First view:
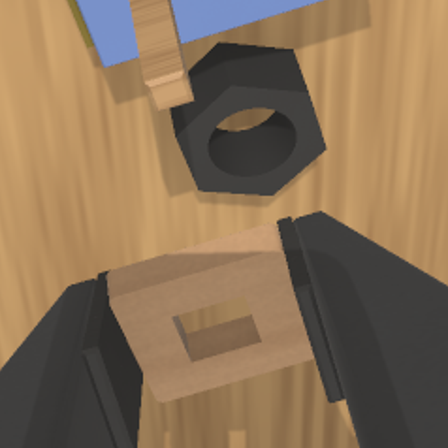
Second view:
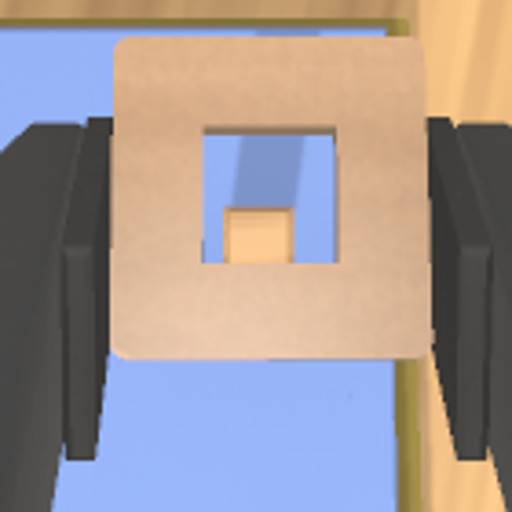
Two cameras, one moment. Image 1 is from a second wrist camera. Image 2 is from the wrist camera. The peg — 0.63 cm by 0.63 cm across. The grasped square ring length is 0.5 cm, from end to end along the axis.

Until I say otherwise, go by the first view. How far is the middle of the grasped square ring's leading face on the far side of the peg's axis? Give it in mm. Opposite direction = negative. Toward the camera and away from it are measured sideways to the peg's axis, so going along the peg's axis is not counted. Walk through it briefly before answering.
Leading end at (211, 301), peg at (170, 94)
Gap along the axis ≈ 42.6 mm
Pushed straight on, it lands at (167, 87)
Its miss has a component of 7.2 px closer to the camera
Scale that way ≈ 5.1 px/mm
Offset = 7.2 / 5.1 = 1.4 mm
So: -1.4

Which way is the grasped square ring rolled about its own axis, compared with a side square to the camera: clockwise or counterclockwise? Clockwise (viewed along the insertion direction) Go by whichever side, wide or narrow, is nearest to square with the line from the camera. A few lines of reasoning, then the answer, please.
Across its leading end, its midline runs from (130, 325) to (293, 277)
Square to the camera, that would run from (127, 318) to (295, 283)
So it's rolled about 7° counterclockwise
So: Counterclockwise

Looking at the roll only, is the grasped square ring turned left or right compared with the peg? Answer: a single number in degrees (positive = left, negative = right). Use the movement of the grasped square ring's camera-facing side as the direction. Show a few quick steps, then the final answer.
Across its leading end, its midline runs from (130, 325) to (293, 277)
Matched to the peg, that would run from (130, 325) to (293, 277)
So it's rolled about 0°
So: 0

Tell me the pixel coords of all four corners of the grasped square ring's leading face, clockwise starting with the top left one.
(103, 270), (274, 219), (310, 329), (154, 375)

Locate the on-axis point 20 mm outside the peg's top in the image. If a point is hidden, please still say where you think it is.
(188, 183)

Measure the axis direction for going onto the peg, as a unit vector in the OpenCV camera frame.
[-0.14, -0.60, 0.79]

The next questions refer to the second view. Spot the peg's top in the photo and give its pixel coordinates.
(259, 241)

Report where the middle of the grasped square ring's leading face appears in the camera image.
(268, 200)

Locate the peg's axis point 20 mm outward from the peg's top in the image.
(263, 216)

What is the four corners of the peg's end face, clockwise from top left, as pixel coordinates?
(231, 212), (287, 212), (287, 269), (231, 269)

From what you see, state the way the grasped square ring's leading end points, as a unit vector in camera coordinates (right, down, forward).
[0.00, 0.29, 0.96]

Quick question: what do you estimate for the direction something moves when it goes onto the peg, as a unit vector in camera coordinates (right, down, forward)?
[0.00, 0.30, 0.95]

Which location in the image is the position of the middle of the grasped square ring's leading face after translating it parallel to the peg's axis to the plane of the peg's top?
(259, 257)
